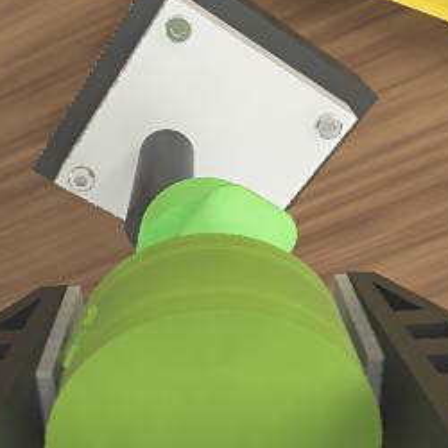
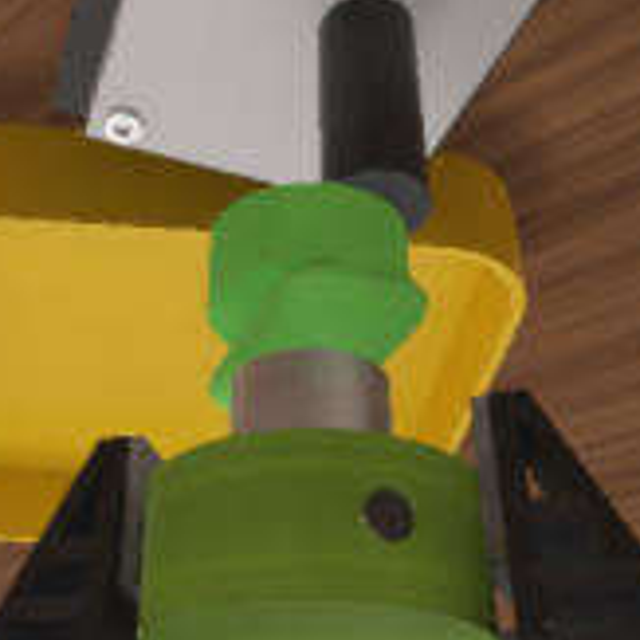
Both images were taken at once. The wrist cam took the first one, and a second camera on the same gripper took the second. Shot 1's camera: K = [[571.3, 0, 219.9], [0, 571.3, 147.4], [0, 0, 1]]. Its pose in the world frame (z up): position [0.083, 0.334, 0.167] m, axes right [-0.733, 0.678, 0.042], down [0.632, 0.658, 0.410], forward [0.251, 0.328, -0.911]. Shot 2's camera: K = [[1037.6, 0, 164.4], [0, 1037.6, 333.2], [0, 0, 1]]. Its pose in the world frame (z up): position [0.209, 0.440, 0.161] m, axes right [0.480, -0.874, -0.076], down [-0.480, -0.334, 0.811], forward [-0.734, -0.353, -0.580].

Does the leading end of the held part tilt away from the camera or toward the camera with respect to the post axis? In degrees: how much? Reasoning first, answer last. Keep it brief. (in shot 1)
If it were straight, the held part would be seen about 33° from end-on
It's seen about 27° from end-on
Its rear end leans 33 - 27 = 6° toward the camera, so its leading end points away from the camera
=> away, 6 deg
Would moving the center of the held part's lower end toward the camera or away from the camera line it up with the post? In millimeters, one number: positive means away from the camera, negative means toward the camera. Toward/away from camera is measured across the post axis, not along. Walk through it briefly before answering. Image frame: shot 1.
Shot 1: leading end at (204, 236), post at (159, 227)
Shot 2: leading end at (306, 241), post at (375, 209)
Let g be the gap along the axis, d the offset away from shot 1's camera, and s the offset to the right in shot 1
s ≈ 9.0 mm
In shot 1 it looks 0.9 mm out along the axis: 0.53 g + 0.84 d - 0.06 s = 0.9
In shot 2 it looks 3.5 mm out along the axis: 0.74 g - 0.67 d + 0.04 s = 3.5
Solving: g = 3.7 mm, d = -0.6 mm
=> 0.6
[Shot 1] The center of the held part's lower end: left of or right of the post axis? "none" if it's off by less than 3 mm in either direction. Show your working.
Leading end at (204, 236), post at (159, 227)
Gap along the axis ≈ 3.6 mm
Pushed straight on, it lands at (204, 226)
Its miss has a component of 44.3 px right
Scale that way ≈ 4.94 px/mm
Offset = 44.3 / 4.94 = 9.0 mm
=> right
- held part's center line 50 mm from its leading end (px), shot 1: (215, 438)
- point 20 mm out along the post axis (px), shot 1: (153, 290)
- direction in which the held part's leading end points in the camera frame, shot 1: [-0.05, -0.32, 0.95]
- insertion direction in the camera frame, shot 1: [-0.04, -0.41, 0.91]
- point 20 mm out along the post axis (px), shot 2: (382, 334)
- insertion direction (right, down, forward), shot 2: [0.08, -0.81, 0.58]
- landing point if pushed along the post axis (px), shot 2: (306, 220)
